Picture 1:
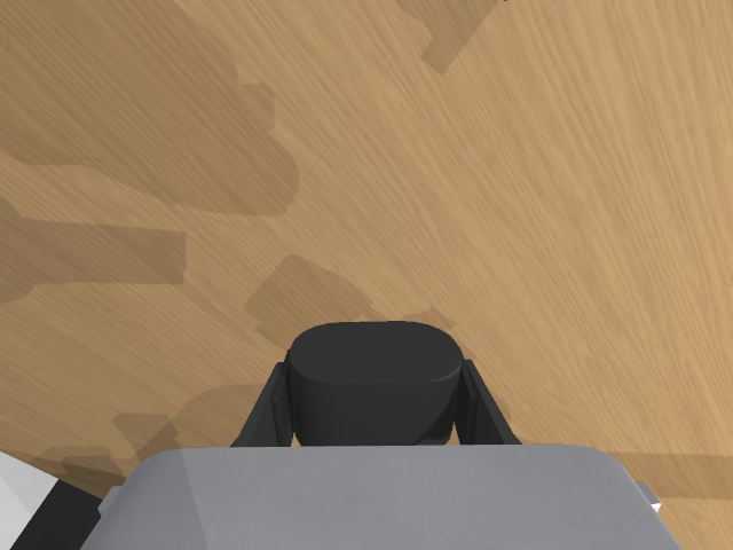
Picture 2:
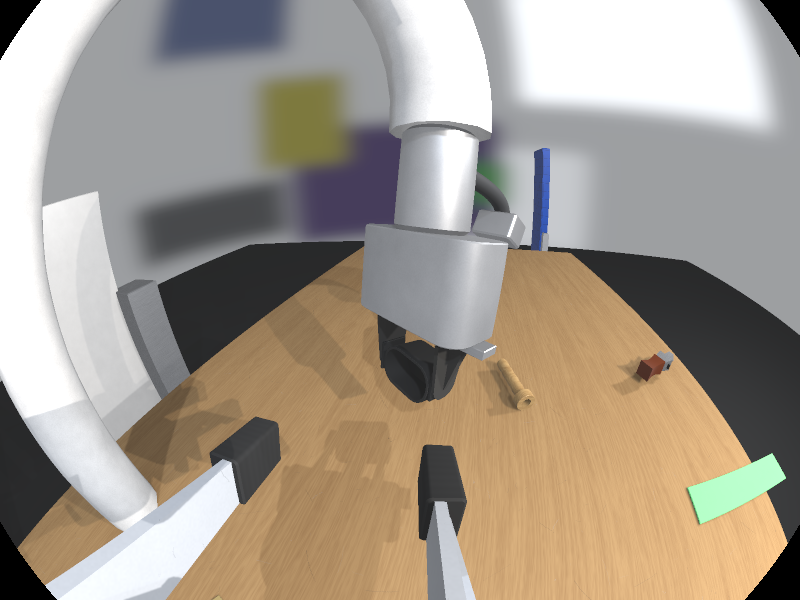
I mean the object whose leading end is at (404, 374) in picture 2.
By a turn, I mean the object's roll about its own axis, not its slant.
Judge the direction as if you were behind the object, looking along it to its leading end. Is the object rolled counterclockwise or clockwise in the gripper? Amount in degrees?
counterclockwise, 5 degrees
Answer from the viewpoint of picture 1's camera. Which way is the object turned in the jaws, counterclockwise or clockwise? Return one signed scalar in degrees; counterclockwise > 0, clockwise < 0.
5
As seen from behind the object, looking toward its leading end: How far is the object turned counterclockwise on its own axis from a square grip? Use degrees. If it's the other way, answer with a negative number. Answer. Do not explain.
5
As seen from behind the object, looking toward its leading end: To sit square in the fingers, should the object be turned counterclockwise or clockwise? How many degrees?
clockwise, 5 degrees
